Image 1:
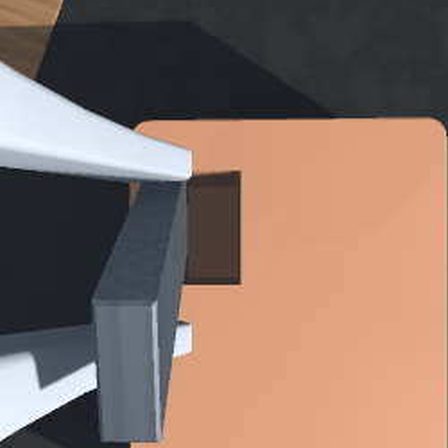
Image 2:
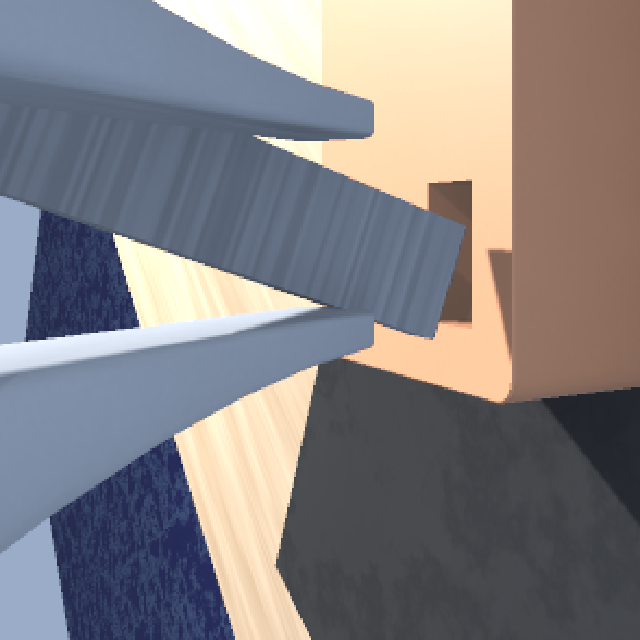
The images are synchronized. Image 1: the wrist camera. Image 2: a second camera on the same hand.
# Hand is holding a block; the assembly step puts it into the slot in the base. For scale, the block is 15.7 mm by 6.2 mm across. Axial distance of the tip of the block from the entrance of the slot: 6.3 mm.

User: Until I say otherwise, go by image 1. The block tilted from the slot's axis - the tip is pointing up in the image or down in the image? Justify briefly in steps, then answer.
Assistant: Tip at (169, 206)
50 mm back along its center line: (138, 329)
If it were straight, that would be at (132, 177)
The difference has a component of 152.5 px down in the image
At about 9.19 px/mm, that's 152.5 / 9.19 = 16.6 mm
Its rear end leans asin(16.6 / 50) = 19° that way, so its tip points up in the image
Answer: Up

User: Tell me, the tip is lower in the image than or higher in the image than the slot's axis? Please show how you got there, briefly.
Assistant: Tip at (169, 206), slot at (209, 227)
Gap along the axis ≈ 6.3 mm
Pushed straight in, it lands at (171, 208)
Its miss has a component of 19.7 px up in the image
Scale that way ≈ 5.45 px/mm
Offset = 19.7 / 5.45 = 3.6 mm
Answer: Higher

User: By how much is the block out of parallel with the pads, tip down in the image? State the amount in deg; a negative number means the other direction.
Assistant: -19

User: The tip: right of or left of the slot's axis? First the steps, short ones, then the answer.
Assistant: Tip at (169, 206), slot at (209, 227)
Gap along the axis ≈ 6.3 mm
Pushed straight in, it lands at (171, 208)
Its miss has a component of 37.5 px left
Scale that way ≈ 5.45 px/mm
Offset = 37.5 / 5.45 = 6.9 mm
Answer: Left
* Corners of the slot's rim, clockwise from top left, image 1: (178, 170), (240, 170), (240, 284), (178, 284)
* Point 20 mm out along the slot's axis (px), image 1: (206, 223)
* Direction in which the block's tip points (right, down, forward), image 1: [0.05, -0.33, 0.94]
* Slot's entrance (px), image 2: (449, 253)
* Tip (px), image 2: (439, 282)
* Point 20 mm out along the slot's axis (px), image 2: (325, 255)
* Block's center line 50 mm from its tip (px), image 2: (78, 144)
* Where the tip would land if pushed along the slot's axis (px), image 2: (477, 280)
